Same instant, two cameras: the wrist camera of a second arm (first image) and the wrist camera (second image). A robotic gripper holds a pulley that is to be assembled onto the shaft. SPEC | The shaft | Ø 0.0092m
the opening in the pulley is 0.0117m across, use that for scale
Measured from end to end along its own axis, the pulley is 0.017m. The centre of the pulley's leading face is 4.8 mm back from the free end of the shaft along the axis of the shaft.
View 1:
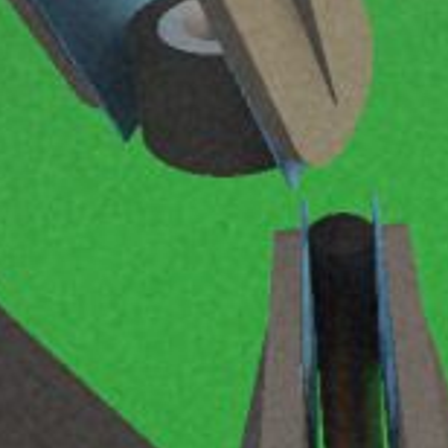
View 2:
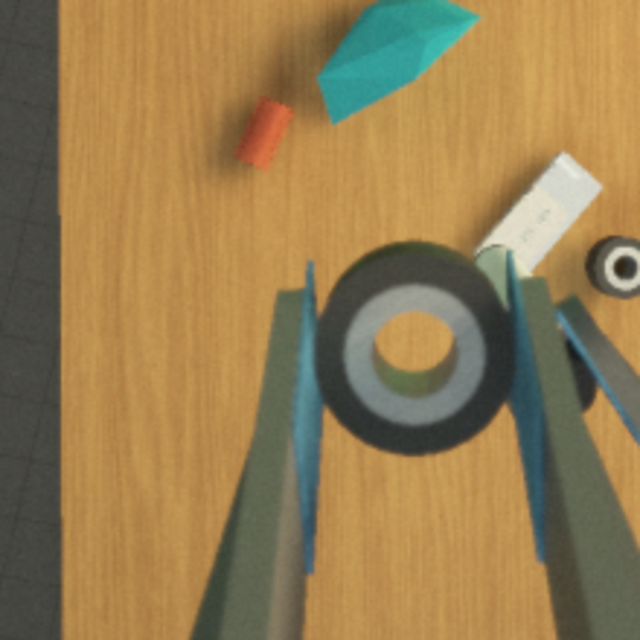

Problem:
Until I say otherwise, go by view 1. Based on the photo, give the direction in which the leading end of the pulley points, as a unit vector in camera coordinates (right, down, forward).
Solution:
[0.05, 0.85, 0.52]

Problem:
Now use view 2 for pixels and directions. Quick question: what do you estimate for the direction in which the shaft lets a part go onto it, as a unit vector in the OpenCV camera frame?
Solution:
[0.00, -0.03, 1.00]

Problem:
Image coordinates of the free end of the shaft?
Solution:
(567, 388)

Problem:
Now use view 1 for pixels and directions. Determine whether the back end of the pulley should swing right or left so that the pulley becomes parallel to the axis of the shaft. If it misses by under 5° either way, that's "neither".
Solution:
neither

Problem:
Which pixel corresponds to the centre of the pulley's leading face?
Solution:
(236, 126)

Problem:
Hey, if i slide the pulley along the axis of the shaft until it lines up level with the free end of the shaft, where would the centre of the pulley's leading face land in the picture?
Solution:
(239, 153)

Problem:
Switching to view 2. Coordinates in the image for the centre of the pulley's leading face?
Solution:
(413, 332)

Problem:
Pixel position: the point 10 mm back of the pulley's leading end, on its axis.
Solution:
(414, 344)

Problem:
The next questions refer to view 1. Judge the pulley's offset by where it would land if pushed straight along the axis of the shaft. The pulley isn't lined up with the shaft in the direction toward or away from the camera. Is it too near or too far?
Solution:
Too far

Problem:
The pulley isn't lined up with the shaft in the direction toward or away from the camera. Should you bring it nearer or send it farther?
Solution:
Nearer

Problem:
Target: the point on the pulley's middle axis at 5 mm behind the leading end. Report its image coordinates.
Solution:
(233, 97)

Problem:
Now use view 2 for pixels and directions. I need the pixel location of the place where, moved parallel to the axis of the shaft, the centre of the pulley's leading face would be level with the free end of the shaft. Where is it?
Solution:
(413, 326)

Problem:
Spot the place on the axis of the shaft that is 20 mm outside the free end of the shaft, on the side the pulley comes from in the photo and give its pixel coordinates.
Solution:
(586, 421)

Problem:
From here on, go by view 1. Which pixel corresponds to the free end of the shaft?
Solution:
(341, 232)

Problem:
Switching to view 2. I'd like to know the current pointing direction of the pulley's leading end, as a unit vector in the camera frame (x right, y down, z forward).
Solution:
[0.00, -0.03, 1.00]

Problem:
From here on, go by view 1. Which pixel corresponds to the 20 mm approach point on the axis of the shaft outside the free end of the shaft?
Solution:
(333, 106)

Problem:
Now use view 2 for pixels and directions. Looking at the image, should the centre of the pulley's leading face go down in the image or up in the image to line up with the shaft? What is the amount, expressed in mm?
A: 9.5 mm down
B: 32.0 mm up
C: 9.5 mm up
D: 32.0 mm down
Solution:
A

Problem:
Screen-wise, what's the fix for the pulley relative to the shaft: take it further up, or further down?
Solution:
Take it further down on the screen.
